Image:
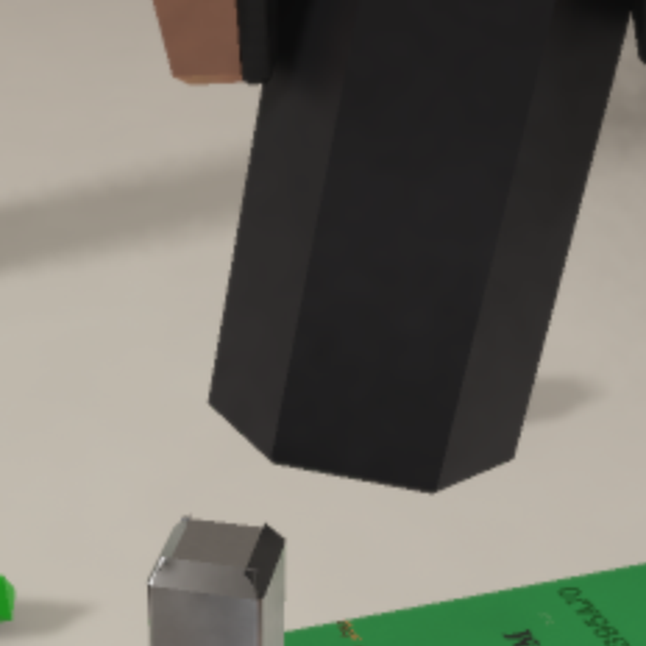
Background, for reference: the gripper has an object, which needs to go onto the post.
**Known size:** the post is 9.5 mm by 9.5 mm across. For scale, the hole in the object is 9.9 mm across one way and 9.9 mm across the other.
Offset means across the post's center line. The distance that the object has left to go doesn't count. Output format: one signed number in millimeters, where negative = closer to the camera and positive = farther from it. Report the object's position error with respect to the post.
-2
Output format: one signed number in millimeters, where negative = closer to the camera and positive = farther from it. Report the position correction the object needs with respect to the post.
2
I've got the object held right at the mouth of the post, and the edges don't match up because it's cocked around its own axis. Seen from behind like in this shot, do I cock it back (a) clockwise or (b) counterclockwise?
a
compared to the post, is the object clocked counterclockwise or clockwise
counterclockwise
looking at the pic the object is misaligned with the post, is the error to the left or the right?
to the right
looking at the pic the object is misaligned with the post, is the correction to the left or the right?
to the left
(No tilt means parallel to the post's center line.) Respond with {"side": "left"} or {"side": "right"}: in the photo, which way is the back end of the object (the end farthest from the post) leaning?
{"side": "right"}
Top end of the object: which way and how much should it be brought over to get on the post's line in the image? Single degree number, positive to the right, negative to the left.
-9°
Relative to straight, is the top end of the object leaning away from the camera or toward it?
It leans 9 degrees away from the camera.
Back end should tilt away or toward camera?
toward
